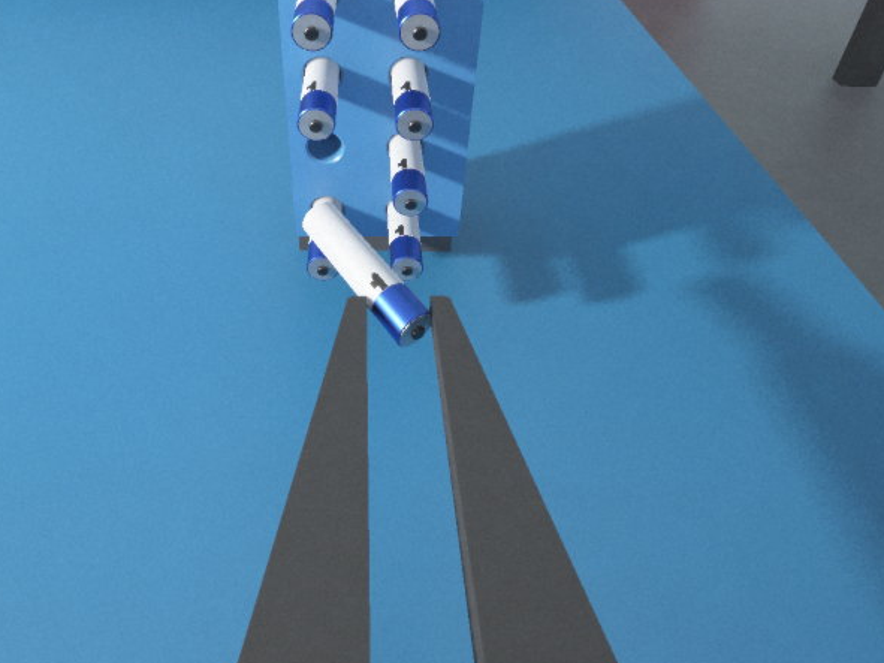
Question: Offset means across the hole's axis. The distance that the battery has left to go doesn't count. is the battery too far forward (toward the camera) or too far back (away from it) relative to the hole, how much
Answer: too far forward, 4.9 mm
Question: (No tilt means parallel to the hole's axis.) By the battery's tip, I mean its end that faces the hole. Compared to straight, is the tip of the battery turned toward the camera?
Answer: Yes
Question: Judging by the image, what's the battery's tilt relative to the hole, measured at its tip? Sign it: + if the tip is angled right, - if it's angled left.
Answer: -34°
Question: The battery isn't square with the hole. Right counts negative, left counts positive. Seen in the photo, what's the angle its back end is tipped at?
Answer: -34°
